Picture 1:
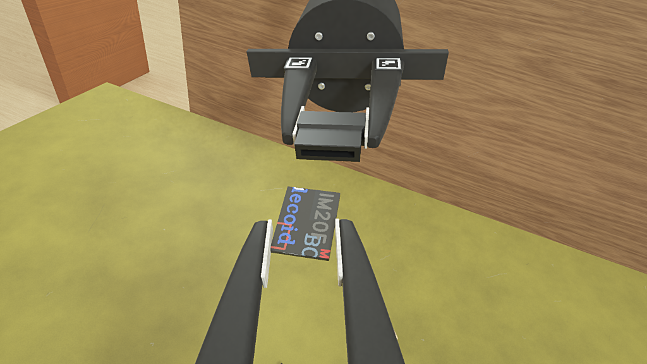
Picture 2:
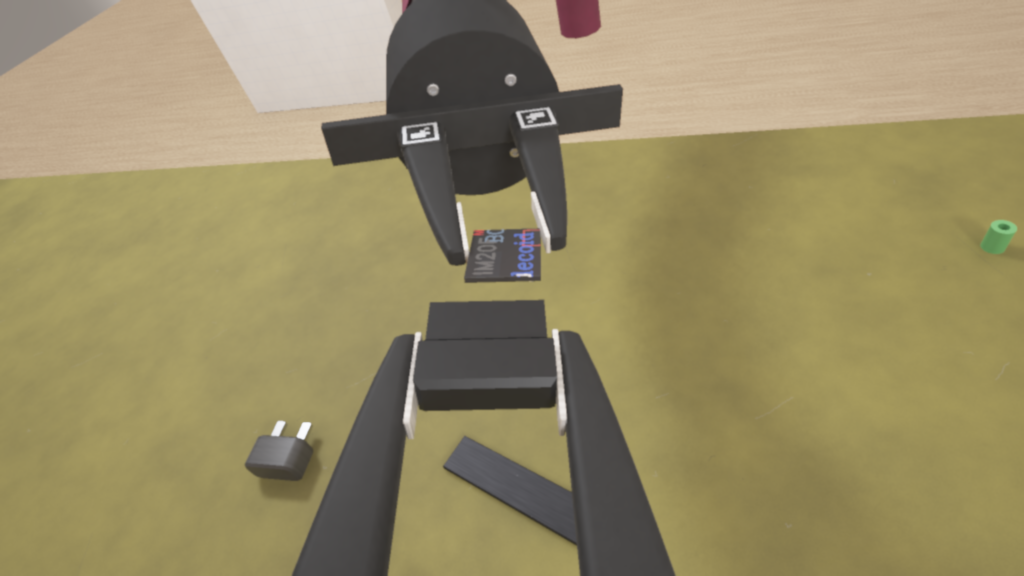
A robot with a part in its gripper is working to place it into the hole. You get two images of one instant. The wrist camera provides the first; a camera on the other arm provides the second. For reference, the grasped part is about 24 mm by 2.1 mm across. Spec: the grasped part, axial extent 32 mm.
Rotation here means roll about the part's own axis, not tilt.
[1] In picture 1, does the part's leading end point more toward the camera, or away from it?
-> away
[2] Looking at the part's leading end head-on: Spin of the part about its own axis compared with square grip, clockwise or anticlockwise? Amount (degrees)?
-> clockwise, 2°
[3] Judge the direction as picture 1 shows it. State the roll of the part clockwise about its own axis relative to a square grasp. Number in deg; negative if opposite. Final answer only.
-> -2
